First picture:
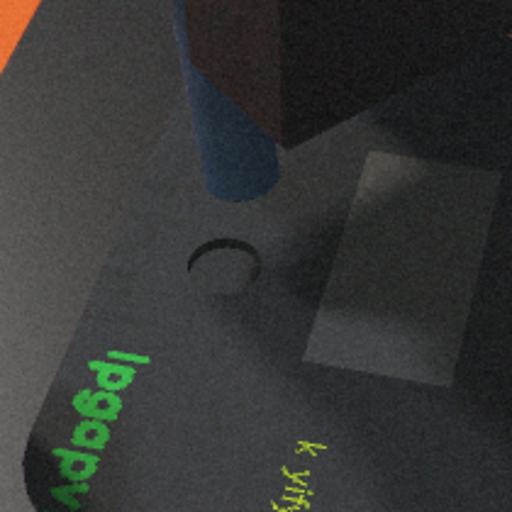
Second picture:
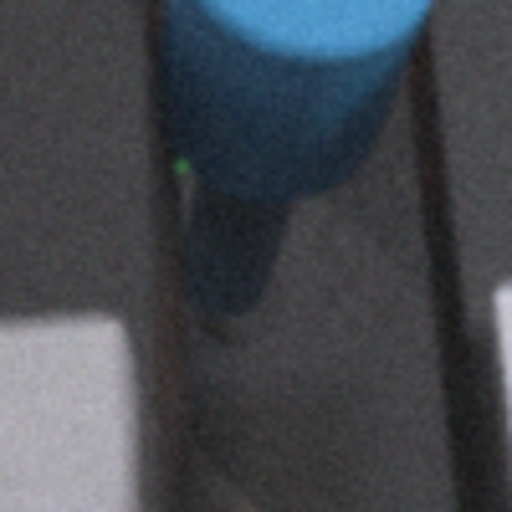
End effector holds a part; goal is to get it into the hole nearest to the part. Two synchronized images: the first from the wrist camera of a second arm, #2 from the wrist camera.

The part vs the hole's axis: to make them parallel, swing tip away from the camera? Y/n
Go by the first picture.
Yes
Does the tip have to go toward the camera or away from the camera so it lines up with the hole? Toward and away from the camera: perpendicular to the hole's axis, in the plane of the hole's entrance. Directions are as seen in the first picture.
Toward
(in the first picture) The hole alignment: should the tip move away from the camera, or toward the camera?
Toward
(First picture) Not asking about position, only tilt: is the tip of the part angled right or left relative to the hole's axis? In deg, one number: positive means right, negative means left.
5
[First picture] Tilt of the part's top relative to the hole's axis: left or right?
Left
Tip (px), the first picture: (243, 181)
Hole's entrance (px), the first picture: (224, 265)
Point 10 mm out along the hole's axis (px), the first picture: (218, 197)
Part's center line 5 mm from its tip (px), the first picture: (235, 138)
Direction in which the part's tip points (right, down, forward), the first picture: [0.12, 0.73, 0.67]
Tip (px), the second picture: (222, 277)
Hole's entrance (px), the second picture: (239, 306)
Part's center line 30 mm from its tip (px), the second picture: (273, 84)
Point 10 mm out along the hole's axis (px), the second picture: (232, 256)
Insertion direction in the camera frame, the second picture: [0.01, 0.53, 0.85]
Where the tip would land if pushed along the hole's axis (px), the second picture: (232, 333)
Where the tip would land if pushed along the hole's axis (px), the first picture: (248, 259)
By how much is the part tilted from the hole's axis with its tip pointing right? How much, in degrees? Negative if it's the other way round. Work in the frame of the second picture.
-10
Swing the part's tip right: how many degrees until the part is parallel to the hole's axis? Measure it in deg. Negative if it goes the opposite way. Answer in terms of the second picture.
10
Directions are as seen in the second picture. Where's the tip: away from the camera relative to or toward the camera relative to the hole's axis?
Toward
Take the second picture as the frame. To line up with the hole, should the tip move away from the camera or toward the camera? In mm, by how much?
Away, 2.3 mm
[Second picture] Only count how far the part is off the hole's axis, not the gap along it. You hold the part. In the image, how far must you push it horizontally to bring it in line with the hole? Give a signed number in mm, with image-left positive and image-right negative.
-1.0 mm
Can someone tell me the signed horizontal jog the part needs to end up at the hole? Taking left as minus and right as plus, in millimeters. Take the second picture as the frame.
+1.0 mm
